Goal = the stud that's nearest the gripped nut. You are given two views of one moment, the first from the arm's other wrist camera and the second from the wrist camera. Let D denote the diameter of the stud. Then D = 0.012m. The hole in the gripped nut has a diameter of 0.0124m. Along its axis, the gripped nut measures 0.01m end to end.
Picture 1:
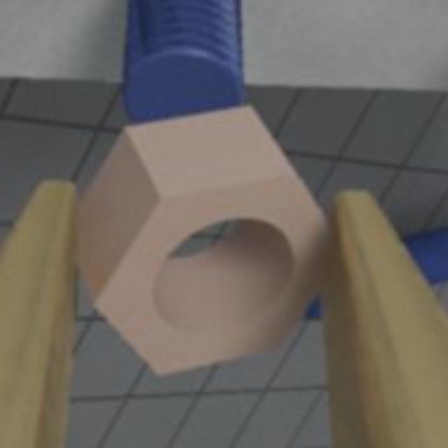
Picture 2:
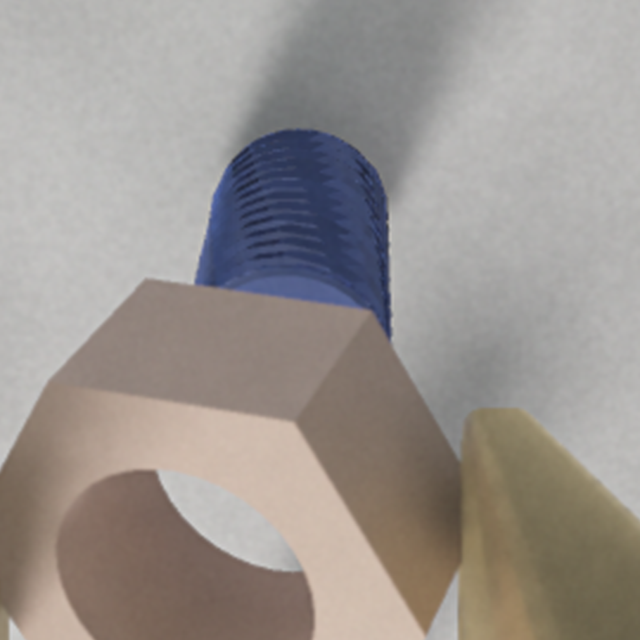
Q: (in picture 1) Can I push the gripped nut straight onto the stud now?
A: Not yet. Tilt the gripped nut's back end 18.8° left and 4.2° to the far side, pivoting on its leading end. Shift the gripped nut 1.1 mm to the near side. Then guide it straight on.
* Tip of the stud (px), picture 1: (182, 99)
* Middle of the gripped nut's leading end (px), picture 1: (185, 203)
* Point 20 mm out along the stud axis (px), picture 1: (180, 248)
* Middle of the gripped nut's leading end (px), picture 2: (267, 466)
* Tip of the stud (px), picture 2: (286, 365)
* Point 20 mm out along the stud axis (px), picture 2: (270, 557)
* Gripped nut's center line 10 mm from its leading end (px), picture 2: (184, 586)
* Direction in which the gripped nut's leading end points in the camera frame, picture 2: [0.32, -0.46, 0.83]
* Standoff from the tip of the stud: 13.4 mm
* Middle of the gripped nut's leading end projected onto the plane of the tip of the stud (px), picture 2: (279, 348)
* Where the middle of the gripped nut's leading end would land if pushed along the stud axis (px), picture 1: (186, 108)

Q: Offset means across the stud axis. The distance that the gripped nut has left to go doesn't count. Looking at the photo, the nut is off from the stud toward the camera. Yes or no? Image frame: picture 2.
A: Yes

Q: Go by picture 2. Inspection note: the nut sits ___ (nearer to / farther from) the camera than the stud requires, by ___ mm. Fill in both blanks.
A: Nearer to, 1.0 mm

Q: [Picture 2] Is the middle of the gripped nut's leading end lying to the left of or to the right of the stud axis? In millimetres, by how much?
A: 0.5 mm left
